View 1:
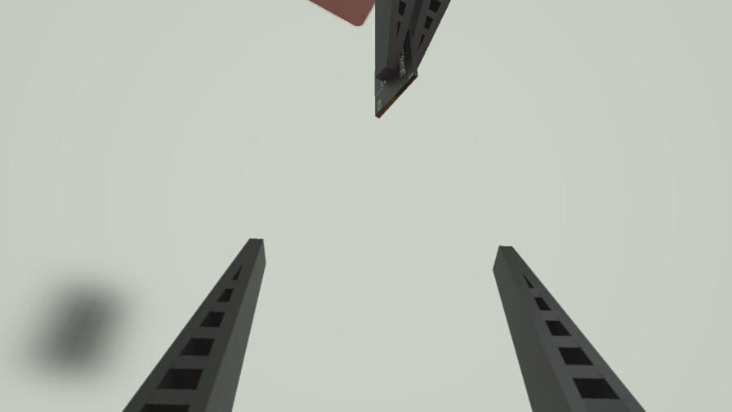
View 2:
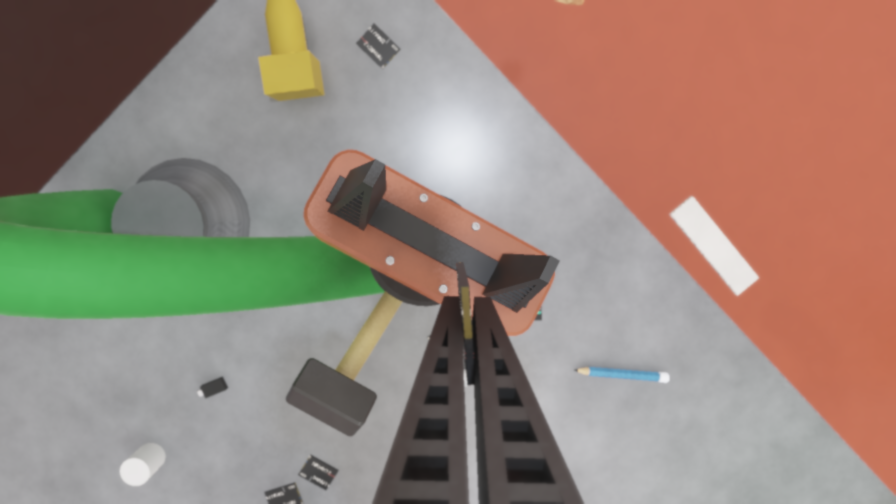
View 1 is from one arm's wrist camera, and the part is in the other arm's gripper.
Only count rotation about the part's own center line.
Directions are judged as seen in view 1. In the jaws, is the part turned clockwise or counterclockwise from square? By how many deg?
6° clockwise
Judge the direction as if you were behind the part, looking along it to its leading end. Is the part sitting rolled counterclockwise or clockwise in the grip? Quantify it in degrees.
6° counterclockwise
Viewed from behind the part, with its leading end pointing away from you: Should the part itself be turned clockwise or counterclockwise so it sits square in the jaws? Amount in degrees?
6° clockwise
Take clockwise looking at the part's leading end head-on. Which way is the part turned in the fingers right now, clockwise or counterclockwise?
Clockwise
